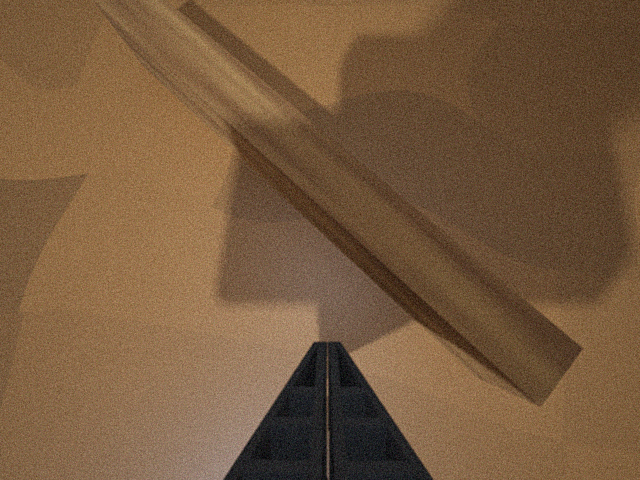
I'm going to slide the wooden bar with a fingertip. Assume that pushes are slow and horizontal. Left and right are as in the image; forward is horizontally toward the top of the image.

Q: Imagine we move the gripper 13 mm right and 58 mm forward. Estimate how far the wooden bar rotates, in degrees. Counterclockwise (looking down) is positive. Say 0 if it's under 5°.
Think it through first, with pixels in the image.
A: The push goes from (327, 360) to (361, 194).
In the image, it goes mostly up.
The center of mass is at (293, 162). Projected to the push's height, it's at (294, 169).
The push's line passes right of the center of mass.
Pushing up, right of the center of mass, turns it counterclockwise.
Answer: 15
